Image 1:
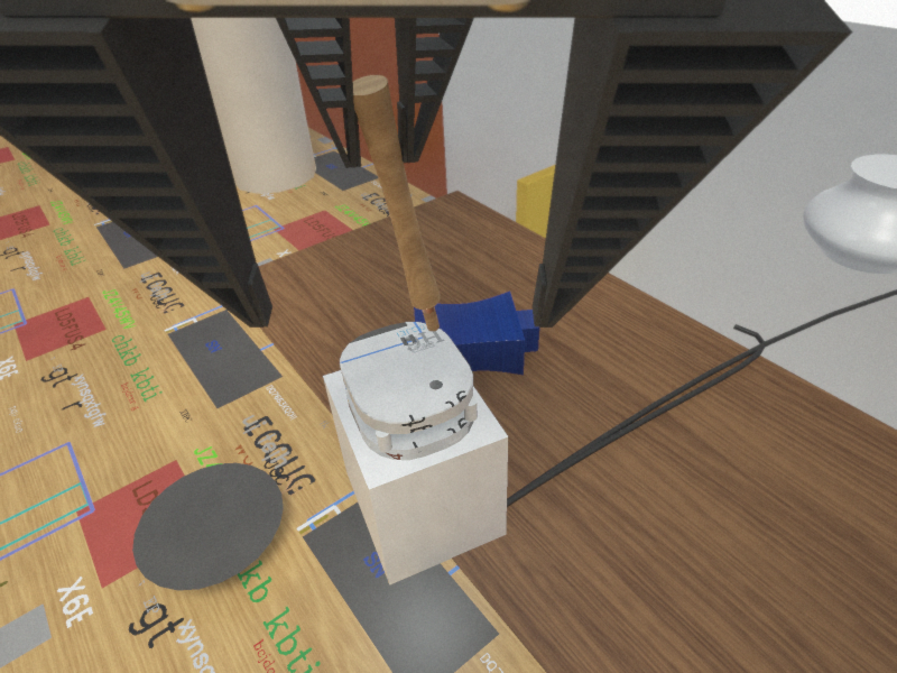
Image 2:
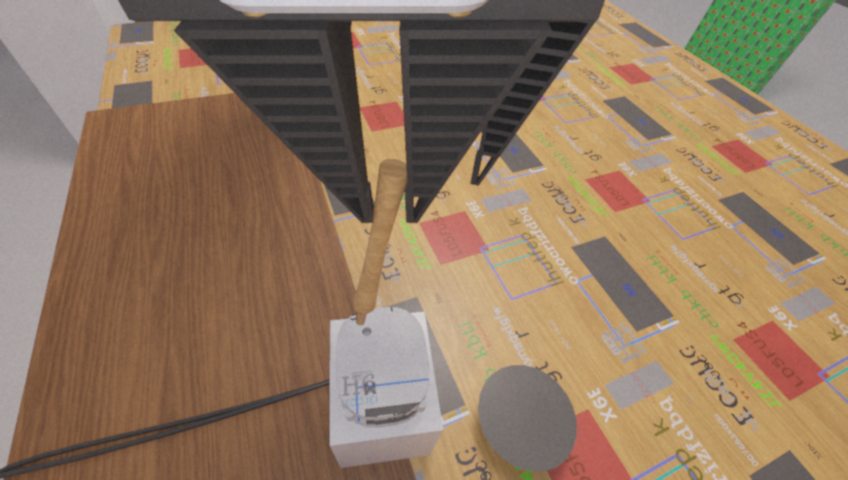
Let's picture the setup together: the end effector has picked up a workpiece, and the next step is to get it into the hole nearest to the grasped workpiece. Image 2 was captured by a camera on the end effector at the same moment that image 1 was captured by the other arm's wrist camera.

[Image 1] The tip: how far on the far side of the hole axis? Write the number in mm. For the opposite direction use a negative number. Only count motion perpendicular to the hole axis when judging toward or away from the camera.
5.8
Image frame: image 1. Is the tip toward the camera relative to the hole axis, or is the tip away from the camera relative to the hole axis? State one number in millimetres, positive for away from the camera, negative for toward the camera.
5.8
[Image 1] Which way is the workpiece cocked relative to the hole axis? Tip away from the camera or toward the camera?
away
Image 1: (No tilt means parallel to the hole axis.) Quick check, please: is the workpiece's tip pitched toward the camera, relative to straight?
No
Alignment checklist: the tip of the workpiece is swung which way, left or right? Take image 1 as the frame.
right
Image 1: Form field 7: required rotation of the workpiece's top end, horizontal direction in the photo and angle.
Right, 7°
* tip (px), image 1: (433, 327)
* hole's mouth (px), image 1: (436, 384)
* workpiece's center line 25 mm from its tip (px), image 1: (419, 275)
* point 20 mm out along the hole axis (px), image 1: (432, 343)
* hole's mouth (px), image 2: (366, 331)
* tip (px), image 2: (360, 321)
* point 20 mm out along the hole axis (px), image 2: (365, 313)
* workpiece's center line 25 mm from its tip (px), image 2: (367, 289)
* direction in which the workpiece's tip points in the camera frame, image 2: [-0.23, 0.70, 0.67]
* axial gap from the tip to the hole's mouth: 22.4 mm
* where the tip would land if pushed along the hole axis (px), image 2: (362, 341)
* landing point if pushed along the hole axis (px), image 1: (437, 373)
